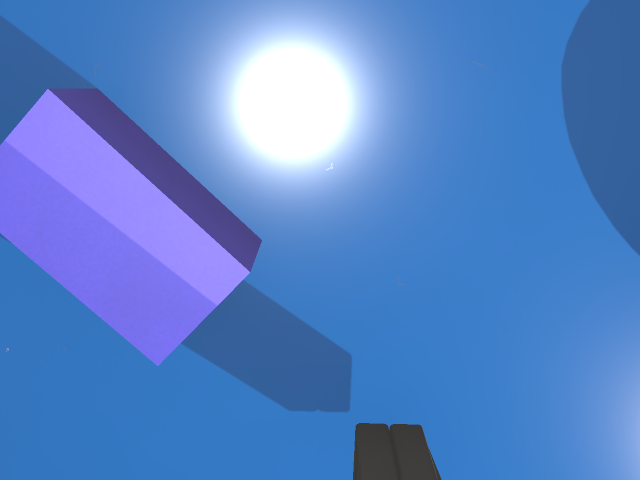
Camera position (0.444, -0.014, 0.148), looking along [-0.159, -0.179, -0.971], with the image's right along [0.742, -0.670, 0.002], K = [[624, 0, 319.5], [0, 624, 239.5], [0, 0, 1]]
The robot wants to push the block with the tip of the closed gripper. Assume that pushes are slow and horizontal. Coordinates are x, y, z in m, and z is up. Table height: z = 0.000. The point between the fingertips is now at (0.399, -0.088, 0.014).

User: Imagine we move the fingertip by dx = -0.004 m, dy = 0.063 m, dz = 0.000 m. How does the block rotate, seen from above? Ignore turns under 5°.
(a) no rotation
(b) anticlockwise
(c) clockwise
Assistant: a

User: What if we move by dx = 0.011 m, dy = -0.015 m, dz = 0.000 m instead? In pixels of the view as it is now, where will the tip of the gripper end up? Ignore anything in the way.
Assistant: (460, 468)

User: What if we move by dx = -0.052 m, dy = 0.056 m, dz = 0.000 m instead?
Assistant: (66, 428)
